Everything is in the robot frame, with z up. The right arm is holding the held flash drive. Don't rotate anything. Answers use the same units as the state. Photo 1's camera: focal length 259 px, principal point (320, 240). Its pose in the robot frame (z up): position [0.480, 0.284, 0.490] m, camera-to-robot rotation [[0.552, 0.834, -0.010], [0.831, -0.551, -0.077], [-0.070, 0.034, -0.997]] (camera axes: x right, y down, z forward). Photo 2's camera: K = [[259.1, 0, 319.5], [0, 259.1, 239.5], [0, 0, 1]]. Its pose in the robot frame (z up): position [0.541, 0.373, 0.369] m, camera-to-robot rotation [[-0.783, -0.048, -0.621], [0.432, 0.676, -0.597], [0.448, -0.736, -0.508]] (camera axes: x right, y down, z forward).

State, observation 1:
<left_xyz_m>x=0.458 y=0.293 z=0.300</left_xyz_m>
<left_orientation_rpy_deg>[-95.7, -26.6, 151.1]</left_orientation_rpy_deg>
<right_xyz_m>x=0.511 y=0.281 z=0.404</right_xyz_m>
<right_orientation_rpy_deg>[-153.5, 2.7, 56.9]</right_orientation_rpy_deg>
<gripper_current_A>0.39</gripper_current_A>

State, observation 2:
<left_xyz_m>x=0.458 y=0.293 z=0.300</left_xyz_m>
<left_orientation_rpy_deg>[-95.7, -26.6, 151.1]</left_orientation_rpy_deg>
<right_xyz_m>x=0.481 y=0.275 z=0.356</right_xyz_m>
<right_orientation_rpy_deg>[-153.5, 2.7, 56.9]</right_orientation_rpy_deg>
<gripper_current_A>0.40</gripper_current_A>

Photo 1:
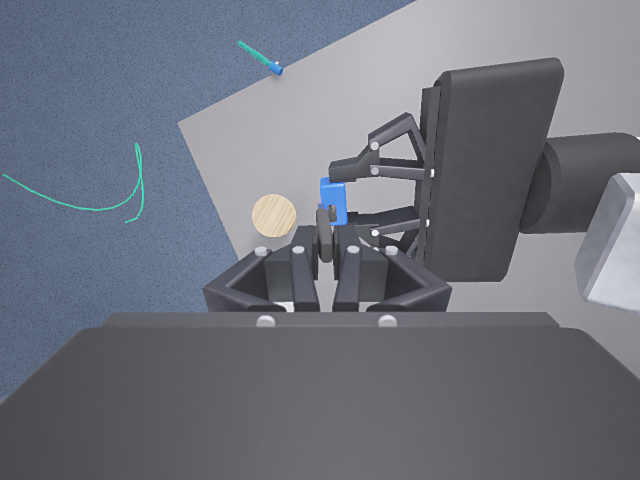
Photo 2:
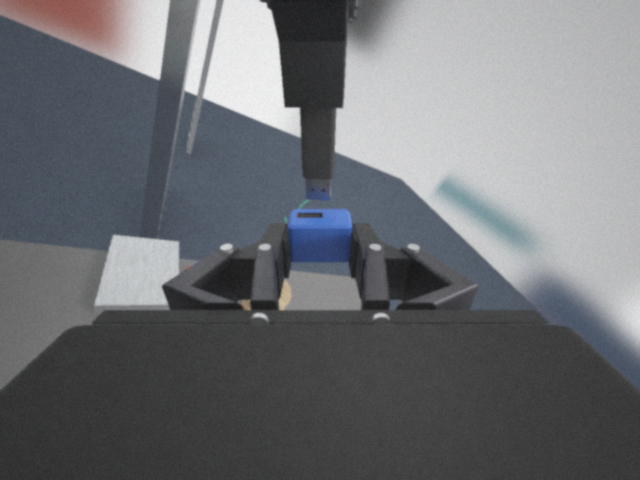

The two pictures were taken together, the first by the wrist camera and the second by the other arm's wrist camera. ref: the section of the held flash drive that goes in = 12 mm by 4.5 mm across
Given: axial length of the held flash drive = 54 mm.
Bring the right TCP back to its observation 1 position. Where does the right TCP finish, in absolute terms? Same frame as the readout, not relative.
x=0.511 y=0.281 z=0.404
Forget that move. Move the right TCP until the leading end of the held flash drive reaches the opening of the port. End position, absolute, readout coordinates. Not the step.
x=0.486 y=0.281 z=0.349
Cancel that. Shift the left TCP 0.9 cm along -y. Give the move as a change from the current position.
x=0.000 y=-0.009 z=0.000
